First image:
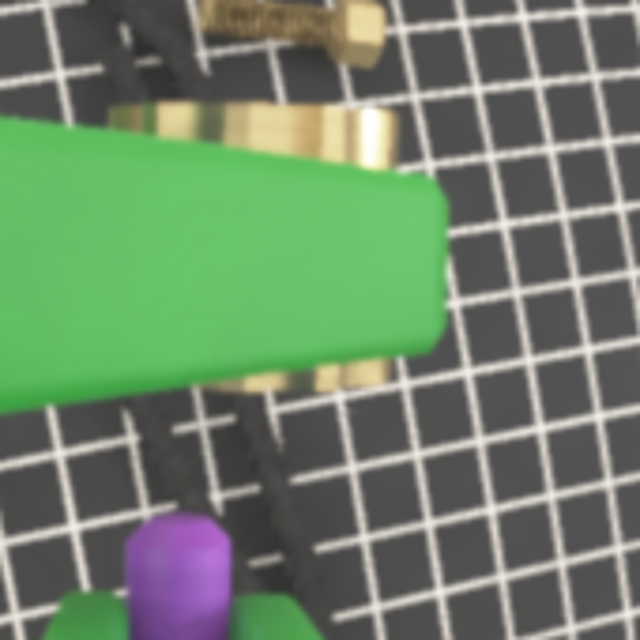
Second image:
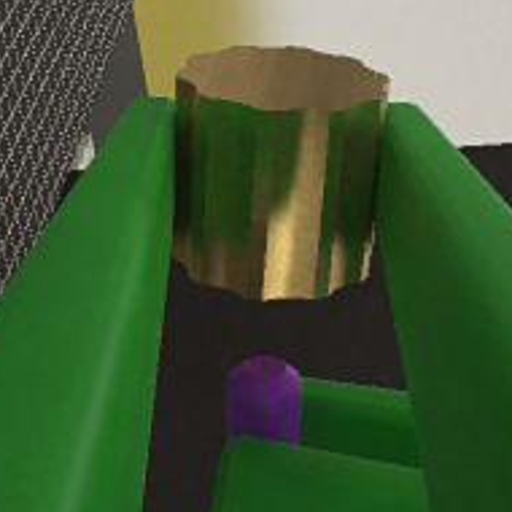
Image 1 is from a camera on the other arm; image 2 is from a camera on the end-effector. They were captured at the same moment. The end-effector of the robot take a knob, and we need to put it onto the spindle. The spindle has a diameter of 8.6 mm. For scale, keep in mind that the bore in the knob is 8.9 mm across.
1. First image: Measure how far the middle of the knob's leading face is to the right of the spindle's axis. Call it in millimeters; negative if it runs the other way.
5.9
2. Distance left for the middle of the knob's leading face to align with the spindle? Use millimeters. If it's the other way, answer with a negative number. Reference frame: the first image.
5.9
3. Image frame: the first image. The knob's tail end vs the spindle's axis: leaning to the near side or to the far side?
Near side
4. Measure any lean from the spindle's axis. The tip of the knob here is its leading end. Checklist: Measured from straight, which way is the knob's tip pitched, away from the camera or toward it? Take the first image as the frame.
The tip is pitched 3° away from the camera.
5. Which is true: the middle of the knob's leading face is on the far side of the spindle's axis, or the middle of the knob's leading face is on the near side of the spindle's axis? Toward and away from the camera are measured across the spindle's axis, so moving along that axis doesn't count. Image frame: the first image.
Far side
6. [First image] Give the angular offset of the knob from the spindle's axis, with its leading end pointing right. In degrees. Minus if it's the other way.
-1
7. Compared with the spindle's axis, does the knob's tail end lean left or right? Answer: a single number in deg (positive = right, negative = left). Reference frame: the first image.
1
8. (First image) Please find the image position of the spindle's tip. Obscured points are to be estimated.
[178, 519]
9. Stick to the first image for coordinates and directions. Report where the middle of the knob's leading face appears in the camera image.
[250, 372]
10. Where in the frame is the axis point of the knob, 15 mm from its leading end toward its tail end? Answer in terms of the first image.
[253, 190]
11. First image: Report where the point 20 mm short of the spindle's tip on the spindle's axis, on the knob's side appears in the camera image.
[178, 276]
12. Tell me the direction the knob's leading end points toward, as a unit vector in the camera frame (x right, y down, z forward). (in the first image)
[-0.01, 0.96, 0.26]
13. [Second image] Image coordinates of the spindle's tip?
[264, 367]
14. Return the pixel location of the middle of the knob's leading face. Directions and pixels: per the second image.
[271, 251]
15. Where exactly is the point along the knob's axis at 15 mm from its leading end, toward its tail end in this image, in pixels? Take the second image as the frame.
[280, 131]
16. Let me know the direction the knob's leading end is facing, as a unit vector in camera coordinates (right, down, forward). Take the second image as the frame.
[-0.04, 0.94, 0.34]
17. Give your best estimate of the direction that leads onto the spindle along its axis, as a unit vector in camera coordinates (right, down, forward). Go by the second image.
[0.01, 0.94, 0.34]
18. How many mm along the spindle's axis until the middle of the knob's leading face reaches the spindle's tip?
12.1 mm
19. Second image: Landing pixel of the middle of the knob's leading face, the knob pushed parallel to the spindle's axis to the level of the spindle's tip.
[269, 340]
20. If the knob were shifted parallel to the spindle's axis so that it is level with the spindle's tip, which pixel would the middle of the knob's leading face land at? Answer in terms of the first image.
[249, 516]
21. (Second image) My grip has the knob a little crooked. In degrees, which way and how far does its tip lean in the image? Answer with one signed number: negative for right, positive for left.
3°
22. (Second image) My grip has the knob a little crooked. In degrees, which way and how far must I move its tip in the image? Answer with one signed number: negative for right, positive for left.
-3°
